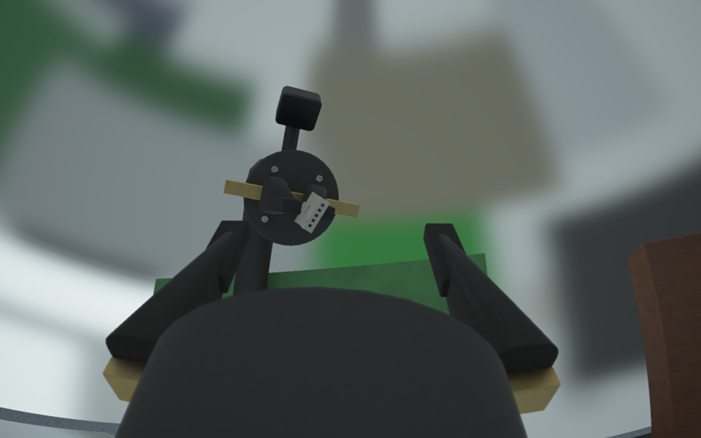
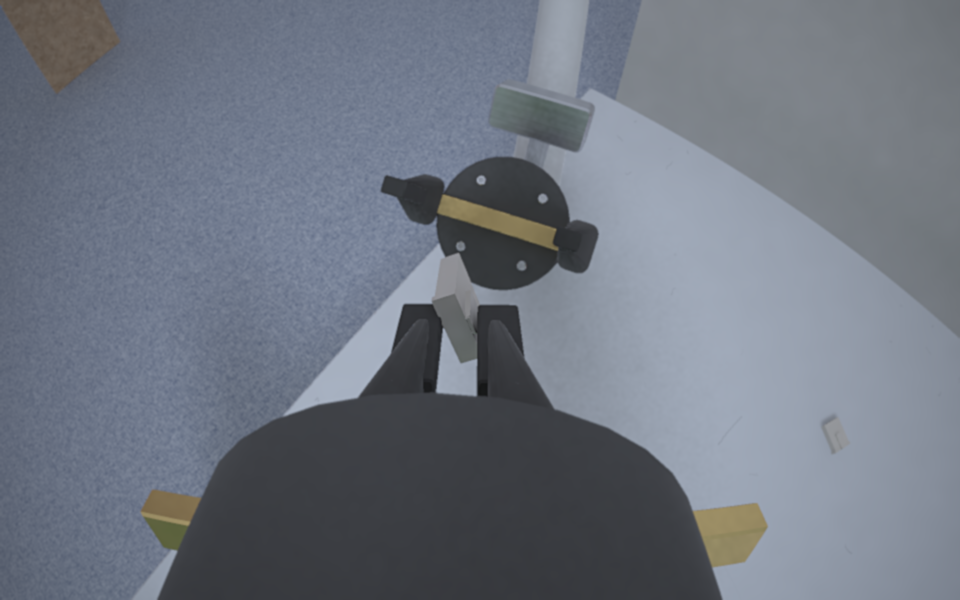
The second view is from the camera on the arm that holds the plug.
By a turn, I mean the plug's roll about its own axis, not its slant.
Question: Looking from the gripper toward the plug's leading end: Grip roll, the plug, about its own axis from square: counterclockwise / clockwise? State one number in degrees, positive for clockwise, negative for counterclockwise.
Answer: -21

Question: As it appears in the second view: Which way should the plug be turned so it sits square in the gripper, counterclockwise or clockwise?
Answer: Clockwise

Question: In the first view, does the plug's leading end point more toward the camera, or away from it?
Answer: Toward
